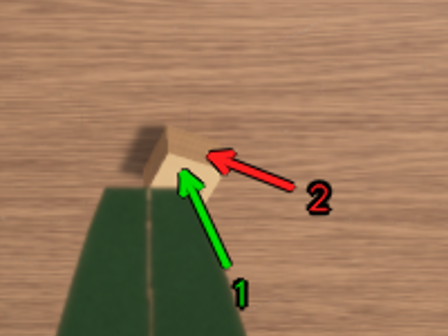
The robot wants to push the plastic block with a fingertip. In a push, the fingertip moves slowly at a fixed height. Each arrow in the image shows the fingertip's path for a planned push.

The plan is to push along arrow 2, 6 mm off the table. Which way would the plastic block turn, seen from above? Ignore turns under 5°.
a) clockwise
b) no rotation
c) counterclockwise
c
